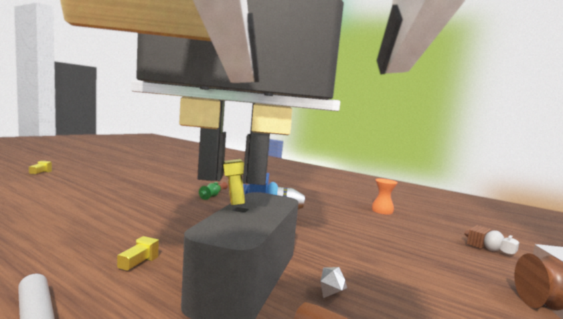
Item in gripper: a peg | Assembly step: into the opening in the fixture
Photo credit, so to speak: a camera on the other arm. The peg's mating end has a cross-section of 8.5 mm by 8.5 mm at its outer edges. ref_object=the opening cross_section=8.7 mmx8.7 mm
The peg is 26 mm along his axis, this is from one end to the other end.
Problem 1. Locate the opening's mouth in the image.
(240, 209)
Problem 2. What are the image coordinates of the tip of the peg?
(237, 202)
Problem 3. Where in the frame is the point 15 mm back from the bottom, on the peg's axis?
(235, 178)
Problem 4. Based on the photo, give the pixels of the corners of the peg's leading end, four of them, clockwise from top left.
(230, 202), (243, 200), (245, 203), (231, 205)
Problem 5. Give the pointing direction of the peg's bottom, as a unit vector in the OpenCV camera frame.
[0.09, 0.99, 0.11]
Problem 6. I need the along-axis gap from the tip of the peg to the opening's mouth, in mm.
3.7
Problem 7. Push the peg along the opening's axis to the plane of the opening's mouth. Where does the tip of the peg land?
(237, 208)
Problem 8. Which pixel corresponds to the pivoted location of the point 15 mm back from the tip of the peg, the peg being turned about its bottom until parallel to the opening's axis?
(239, 179)
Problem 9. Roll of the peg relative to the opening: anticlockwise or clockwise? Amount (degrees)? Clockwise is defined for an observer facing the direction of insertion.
Hard to tell from this view: probably between 0.0 deg and 34.0 deg anticlockwise. I'd look again from closer, or from another side.
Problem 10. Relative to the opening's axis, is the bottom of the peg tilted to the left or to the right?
Right
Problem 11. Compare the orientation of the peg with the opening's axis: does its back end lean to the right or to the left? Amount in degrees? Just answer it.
10.2 deg left
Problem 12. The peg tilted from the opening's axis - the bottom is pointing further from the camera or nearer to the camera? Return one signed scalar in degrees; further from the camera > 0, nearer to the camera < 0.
-3.8
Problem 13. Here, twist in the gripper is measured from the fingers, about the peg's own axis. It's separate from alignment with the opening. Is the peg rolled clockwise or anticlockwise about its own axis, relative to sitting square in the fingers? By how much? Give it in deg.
Unclear from this view: probably between 4.0 deg anticlockwise and 38.0 deg anticlockwise. I'd look again from closer, or from another side.
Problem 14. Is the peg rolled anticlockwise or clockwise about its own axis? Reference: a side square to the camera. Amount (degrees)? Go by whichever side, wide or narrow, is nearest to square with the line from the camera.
Unclear from this view: somewhere between 11.0 deg clockwise and 23.0 deg anticlockwise. A closer look or another angle would help.
